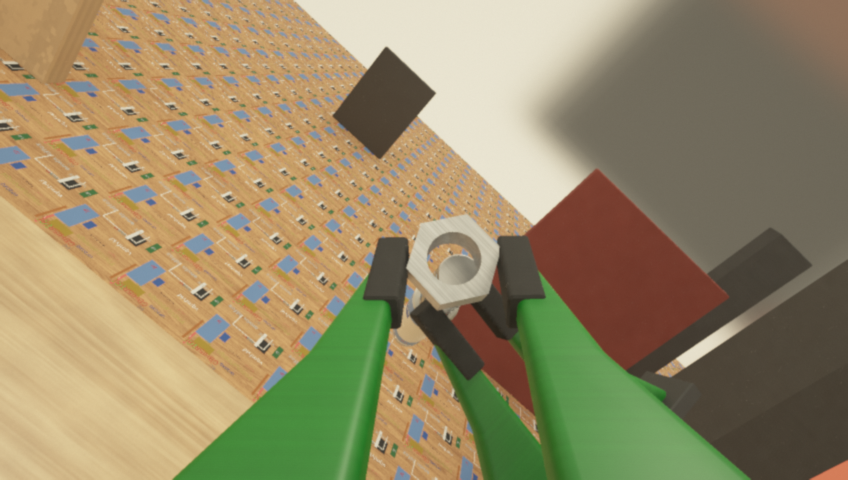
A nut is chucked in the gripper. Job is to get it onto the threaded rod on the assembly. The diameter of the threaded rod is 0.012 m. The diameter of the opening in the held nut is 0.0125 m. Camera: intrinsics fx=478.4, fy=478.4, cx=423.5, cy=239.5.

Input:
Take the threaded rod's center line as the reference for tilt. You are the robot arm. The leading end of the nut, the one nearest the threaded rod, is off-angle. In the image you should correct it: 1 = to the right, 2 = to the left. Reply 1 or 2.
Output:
2
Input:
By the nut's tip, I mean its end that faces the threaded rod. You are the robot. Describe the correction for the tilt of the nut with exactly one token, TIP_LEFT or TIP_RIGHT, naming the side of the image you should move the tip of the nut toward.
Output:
TIP_LEFT
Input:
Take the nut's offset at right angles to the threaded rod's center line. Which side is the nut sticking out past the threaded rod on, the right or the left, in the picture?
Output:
left
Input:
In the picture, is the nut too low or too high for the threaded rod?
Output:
It's too high in the picture.
